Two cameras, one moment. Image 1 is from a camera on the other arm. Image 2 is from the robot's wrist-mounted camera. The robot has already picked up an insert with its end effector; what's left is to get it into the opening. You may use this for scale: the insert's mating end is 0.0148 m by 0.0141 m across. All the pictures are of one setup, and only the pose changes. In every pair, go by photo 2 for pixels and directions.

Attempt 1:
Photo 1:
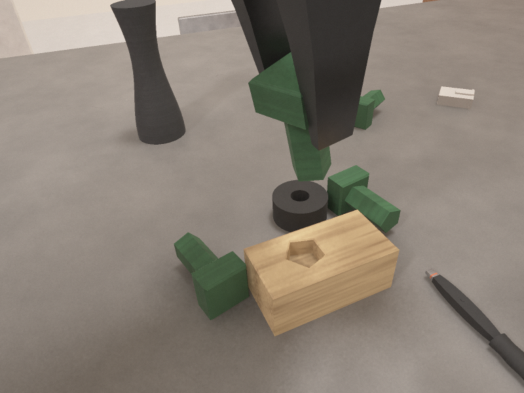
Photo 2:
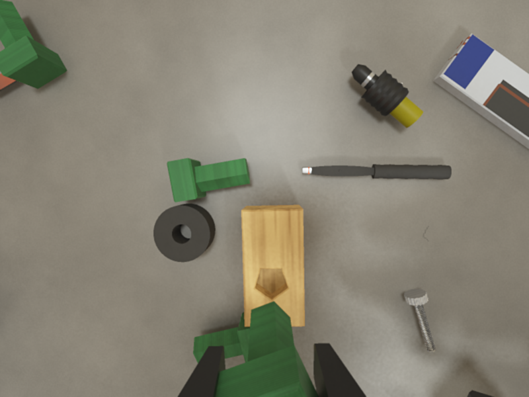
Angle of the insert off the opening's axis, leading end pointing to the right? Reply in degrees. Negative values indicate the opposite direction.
-3

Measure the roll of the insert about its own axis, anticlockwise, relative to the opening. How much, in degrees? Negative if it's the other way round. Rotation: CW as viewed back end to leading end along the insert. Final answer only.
+22

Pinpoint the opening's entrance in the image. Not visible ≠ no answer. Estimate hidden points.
(271, 283)

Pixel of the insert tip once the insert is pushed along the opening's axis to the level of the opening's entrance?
(271, 279)

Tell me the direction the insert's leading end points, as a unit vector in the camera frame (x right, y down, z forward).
[-0.01, -0.25, 0.97]

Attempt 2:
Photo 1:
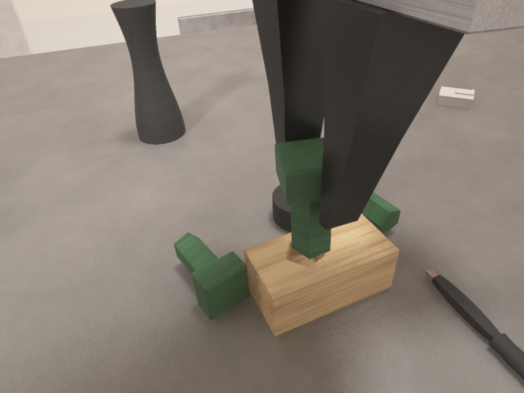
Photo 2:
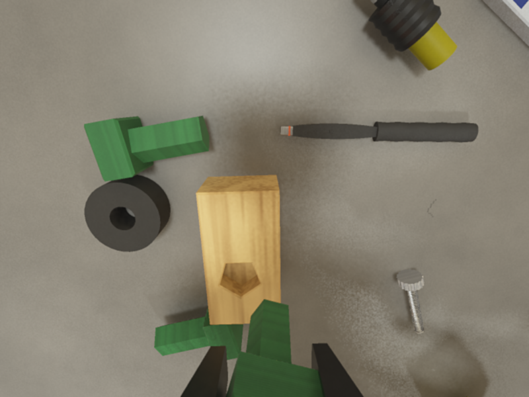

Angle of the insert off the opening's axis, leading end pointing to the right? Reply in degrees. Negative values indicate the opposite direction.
+3

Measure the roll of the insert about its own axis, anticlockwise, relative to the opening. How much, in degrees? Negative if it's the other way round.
-16

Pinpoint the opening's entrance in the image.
(239, 279)

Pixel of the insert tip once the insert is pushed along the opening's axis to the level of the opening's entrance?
(270, 287)

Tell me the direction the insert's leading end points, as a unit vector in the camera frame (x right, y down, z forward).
[0.05, -0.31, 0.95]

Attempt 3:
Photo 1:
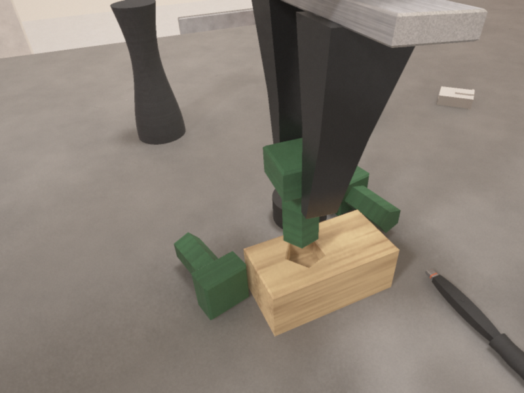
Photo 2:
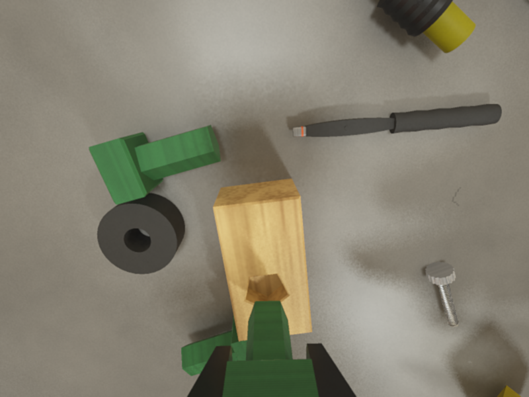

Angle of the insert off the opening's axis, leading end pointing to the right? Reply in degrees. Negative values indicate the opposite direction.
+1

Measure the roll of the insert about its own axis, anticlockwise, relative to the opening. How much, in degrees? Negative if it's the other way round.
-6

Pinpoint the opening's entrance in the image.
(265, 291)

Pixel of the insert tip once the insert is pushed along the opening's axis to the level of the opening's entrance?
(266, 296)

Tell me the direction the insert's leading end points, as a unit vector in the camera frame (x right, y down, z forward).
[-0.01, -0.32, 0.95]
